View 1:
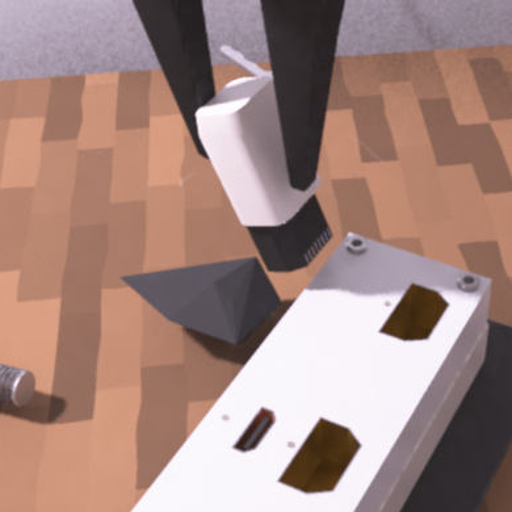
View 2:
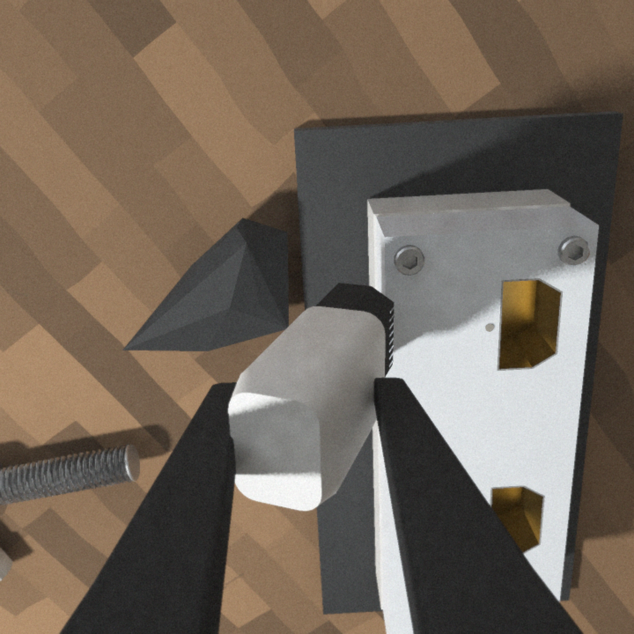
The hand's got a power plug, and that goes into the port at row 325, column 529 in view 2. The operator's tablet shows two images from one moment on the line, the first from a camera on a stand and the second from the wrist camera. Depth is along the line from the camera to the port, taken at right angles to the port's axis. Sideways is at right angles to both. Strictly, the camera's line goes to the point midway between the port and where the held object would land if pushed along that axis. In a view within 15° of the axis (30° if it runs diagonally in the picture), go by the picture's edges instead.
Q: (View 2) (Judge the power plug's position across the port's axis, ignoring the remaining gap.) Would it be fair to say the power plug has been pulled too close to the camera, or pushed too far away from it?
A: pulled

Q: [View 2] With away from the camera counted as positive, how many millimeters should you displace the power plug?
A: 20.3 mm

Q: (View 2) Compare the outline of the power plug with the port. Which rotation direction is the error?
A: Clockwise

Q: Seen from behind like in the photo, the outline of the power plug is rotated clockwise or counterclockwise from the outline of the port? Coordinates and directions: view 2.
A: clockwise

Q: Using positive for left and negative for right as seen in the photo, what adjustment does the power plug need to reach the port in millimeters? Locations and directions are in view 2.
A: -34.1 mm

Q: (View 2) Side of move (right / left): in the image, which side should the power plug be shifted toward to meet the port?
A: Right

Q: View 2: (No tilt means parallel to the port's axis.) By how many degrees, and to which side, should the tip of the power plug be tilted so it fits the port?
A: 19° to the left

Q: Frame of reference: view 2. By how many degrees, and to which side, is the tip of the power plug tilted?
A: 19° to the right
